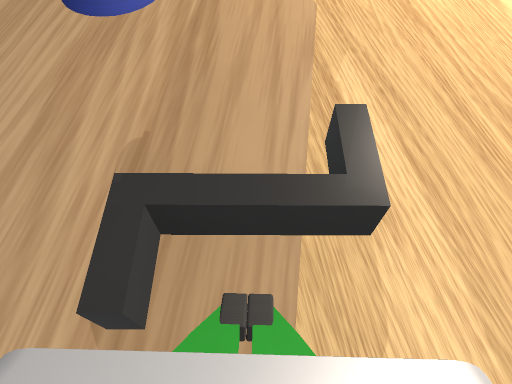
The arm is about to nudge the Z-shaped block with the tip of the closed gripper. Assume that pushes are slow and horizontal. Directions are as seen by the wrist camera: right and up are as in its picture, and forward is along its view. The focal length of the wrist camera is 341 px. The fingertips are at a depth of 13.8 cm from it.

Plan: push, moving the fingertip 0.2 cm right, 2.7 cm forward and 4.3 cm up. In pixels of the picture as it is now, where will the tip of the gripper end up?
(252, 193)

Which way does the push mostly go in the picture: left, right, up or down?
up

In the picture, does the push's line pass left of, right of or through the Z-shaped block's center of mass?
Through it

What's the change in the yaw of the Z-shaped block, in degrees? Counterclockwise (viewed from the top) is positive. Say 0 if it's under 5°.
0

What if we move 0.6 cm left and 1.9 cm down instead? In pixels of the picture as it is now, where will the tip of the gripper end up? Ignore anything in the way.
(231, 346)

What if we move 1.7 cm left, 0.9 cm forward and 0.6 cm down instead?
(209, 307)
